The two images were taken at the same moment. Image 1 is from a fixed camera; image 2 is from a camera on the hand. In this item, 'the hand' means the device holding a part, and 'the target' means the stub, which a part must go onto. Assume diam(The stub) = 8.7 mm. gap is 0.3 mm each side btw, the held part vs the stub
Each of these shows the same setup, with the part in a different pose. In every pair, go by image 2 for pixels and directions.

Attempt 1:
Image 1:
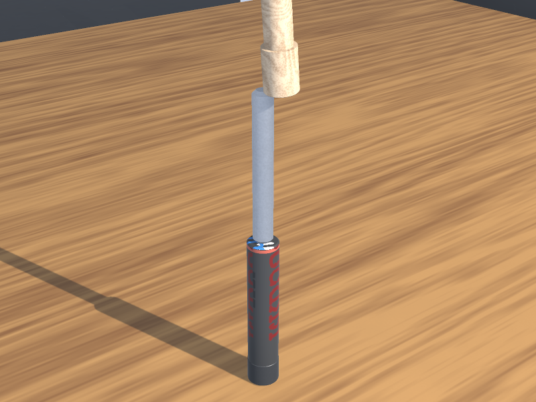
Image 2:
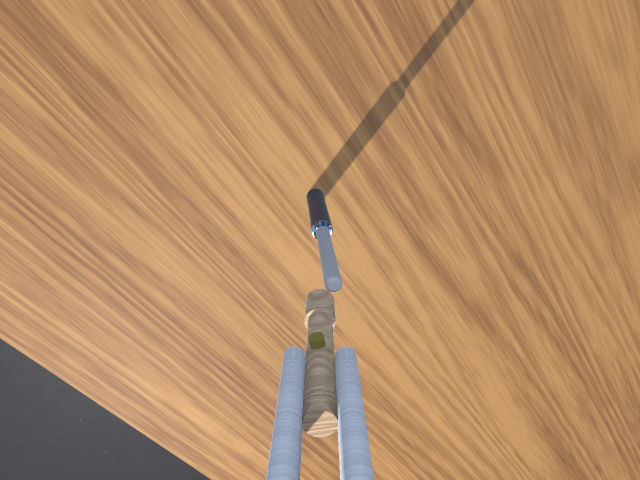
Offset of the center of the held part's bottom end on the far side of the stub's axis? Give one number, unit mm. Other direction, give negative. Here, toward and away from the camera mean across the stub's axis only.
5.7

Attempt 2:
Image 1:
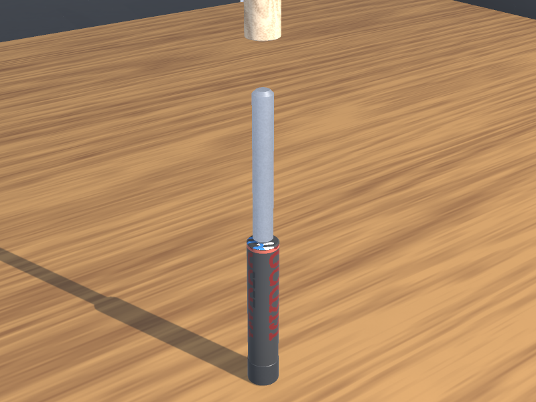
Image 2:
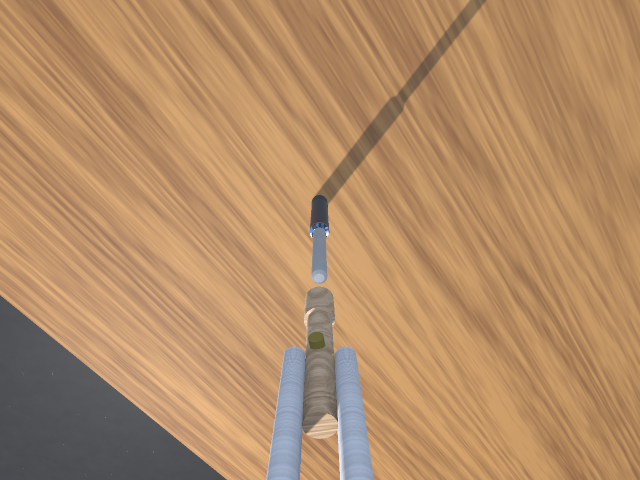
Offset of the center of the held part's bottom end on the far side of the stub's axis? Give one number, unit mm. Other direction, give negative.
-0.1

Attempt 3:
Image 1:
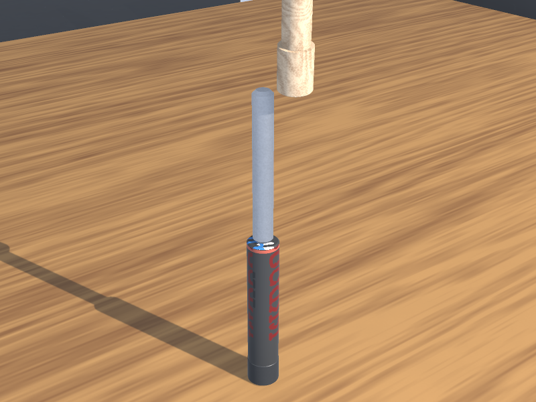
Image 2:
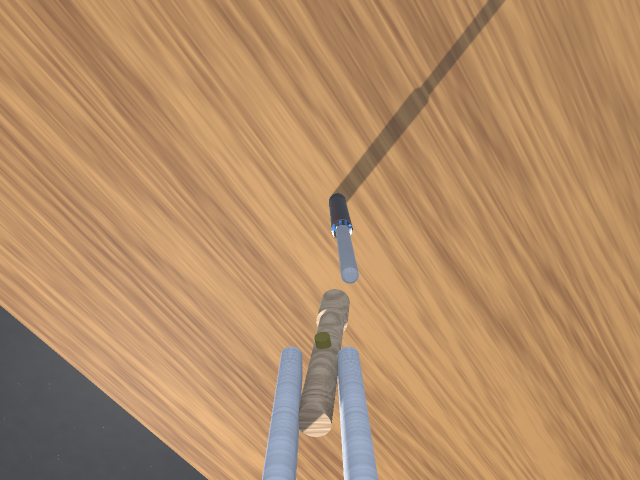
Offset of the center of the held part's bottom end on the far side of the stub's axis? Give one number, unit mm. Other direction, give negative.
10.8

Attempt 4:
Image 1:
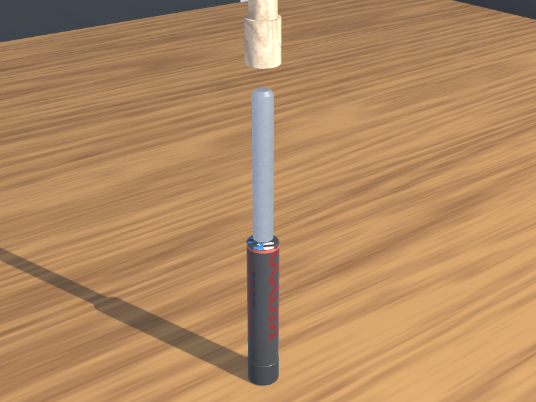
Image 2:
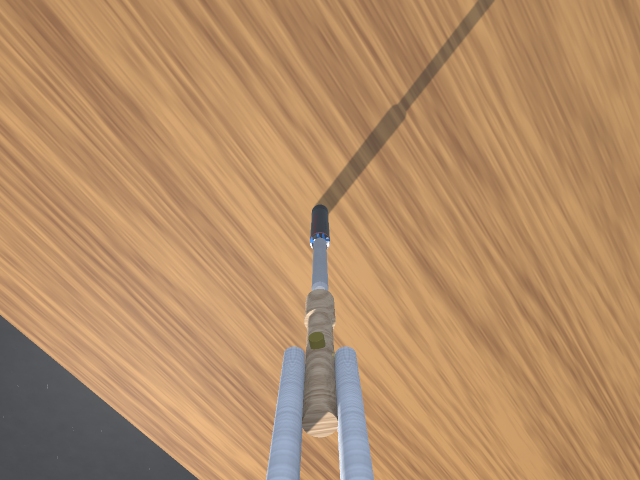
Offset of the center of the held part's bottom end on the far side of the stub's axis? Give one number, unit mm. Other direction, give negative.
0.0
